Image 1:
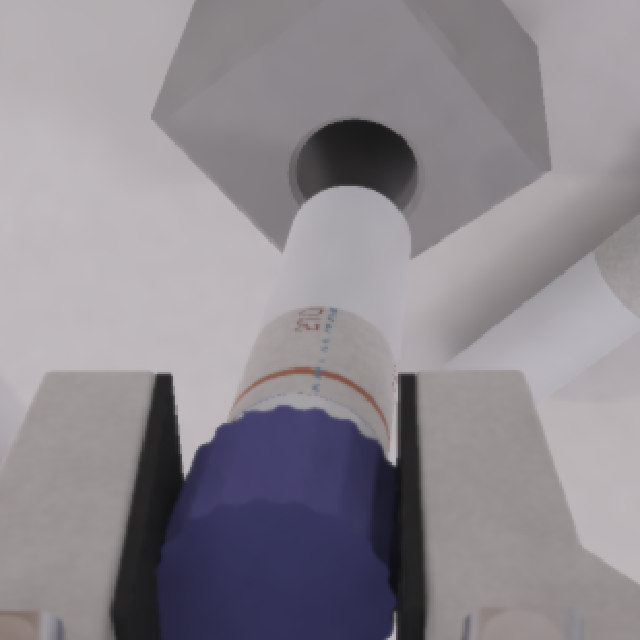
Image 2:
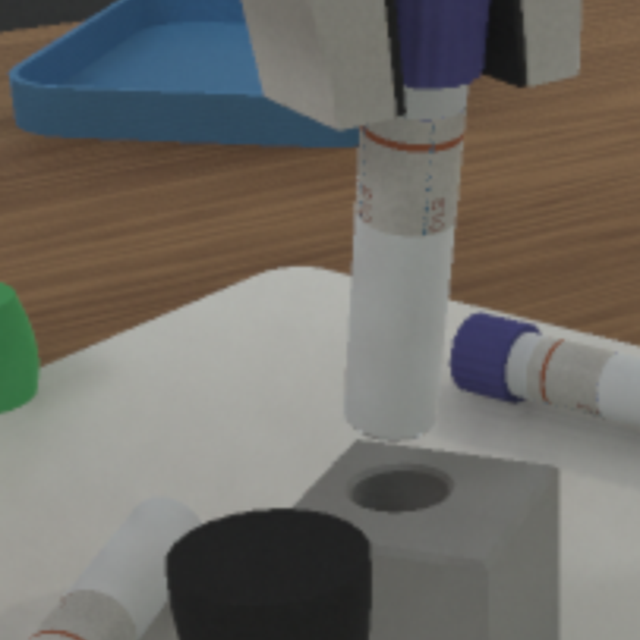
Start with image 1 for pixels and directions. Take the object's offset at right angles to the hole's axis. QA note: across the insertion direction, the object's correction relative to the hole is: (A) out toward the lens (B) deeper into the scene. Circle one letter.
A

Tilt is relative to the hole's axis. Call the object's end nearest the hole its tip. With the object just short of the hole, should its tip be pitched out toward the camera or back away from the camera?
Out toward the camera

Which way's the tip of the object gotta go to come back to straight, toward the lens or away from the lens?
Toward

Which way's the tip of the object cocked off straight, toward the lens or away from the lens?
Away

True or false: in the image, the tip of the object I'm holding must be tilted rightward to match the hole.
False

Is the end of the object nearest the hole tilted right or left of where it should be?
right

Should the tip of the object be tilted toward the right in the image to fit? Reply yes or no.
no
